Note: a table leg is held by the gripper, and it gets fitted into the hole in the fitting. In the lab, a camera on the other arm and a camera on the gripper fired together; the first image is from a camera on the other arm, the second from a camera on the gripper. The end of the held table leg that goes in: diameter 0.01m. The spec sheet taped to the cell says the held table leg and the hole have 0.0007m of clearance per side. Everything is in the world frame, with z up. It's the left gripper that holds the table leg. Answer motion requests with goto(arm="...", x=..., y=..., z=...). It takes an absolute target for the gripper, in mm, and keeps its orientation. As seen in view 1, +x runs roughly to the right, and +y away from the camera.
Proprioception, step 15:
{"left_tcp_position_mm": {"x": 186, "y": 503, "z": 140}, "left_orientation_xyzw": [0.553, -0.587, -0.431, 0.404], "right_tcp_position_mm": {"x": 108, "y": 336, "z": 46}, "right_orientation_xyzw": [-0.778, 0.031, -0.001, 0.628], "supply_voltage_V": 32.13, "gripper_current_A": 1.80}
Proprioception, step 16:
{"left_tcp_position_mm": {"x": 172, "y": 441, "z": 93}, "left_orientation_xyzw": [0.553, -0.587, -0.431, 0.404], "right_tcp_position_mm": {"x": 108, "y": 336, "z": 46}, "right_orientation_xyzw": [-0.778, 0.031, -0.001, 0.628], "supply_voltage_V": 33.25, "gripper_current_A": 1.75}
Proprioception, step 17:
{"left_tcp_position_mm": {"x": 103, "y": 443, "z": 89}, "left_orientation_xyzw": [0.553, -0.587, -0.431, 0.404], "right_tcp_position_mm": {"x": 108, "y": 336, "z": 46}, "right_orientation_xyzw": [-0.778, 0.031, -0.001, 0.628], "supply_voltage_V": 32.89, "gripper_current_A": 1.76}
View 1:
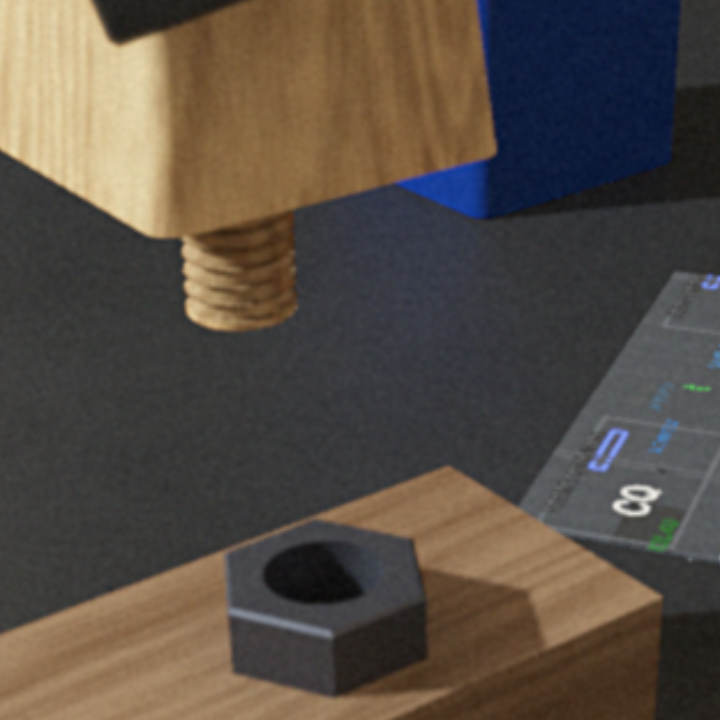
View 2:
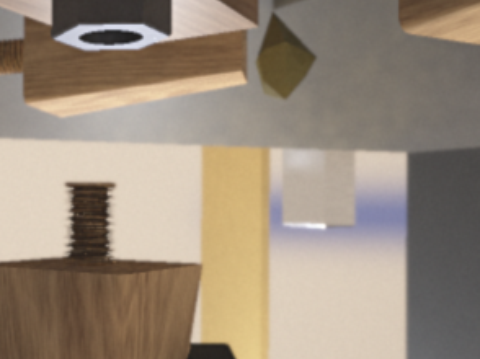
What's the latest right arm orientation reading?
[-0.778, 0.031, -0.001, 0.628]

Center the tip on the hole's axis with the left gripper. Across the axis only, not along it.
goto(arm="left", x=109, y=439, z=89)

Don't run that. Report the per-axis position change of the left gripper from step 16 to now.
{"x": -69, "y": 2, "z": -4}

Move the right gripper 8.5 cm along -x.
goto(arm="right", x=23, y=336, z=46)
